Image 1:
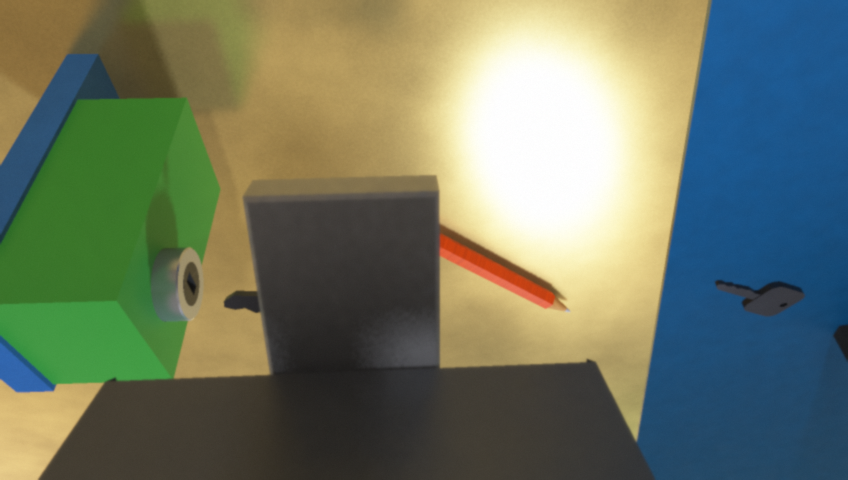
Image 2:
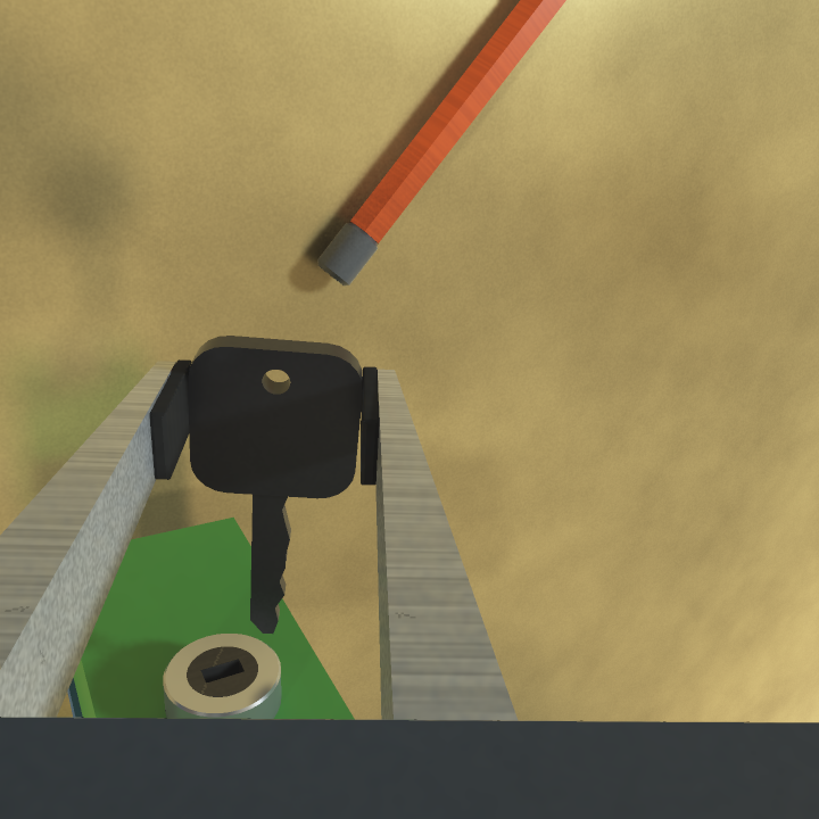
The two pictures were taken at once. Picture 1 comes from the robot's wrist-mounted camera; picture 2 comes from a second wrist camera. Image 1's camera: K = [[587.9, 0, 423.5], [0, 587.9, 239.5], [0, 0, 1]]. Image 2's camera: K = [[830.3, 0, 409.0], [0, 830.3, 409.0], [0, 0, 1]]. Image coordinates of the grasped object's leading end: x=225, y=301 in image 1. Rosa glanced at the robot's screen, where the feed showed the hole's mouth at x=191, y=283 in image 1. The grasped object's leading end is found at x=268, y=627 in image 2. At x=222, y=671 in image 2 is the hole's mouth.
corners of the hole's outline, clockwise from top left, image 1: x=189, y=271, x=196, y=285, x=193, y=296, x=186, y=281
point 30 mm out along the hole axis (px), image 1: x=301, y=280
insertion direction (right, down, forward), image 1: [-1.00, 0.03, -0.03]
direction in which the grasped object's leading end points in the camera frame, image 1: [-1.00, -0.03, 0.00]
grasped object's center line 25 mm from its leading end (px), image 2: x=272, y=511
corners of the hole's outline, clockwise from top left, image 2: x=200, y=670, x=238, y=659, x=244, y=671, x=206, y=683
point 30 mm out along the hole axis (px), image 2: x=216, y=526
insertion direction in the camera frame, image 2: [-0.07, 0.90, 0.44]
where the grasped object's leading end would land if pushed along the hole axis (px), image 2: x=269, y=660
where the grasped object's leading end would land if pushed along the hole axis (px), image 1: x=199, y=302
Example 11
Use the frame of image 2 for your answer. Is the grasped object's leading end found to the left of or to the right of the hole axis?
right
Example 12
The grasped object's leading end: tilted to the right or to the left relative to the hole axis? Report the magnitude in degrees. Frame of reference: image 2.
2 degrees left
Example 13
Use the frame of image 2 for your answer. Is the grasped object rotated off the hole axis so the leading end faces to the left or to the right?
left
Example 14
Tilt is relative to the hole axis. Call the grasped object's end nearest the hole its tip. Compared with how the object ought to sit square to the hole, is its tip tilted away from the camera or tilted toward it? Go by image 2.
Away from the camera
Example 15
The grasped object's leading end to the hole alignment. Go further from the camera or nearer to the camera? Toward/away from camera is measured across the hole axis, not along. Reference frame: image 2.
nearer
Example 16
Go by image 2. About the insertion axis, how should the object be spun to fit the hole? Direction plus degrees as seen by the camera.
CCW 25°
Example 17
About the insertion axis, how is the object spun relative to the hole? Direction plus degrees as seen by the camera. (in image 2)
CW 25°
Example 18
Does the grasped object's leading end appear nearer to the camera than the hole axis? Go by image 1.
no
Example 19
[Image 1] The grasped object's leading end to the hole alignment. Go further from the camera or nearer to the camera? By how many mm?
6 mm nearer
